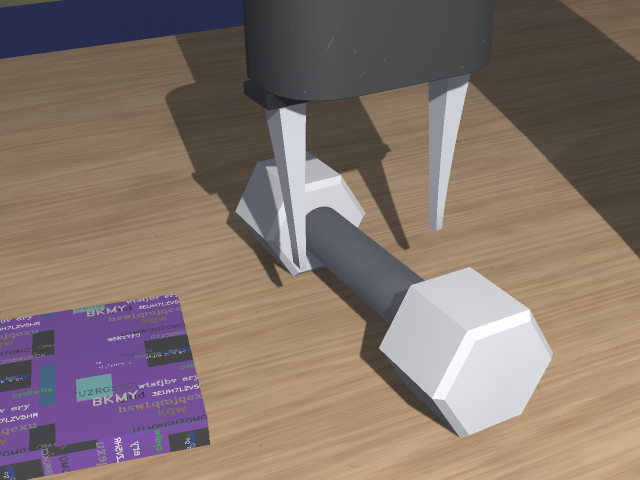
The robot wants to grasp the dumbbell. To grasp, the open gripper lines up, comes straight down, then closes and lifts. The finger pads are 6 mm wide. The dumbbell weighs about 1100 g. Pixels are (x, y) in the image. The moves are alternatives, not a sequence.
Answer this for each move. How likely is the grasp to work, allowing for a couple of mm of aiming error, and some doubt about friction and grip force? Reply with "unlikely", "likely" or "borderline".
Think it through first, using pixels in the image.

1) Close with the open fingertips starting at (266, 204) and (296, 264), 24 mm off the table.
Way in: a finger hits the dumbbell at (268, 161).
Answer: unlikely

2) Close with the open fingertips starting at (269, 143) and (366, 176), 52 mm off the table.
Way in: clear.
Between the pads: nothing. They close 2 mm short of it.
Answer: unlikely

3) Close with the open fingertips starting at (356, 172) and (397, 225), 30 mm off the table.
Way in: clear.
Between the pads: nothing. They close 8 mm to the side of it.
Answer: unlikely

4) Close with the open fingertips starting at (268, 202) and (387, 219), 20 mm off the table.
Way in: clear.
The fingers overlap it by 29 mm from their tips.
They meet a corner or a slope.
That's too steep for friction to hold.
Answer: unlikely
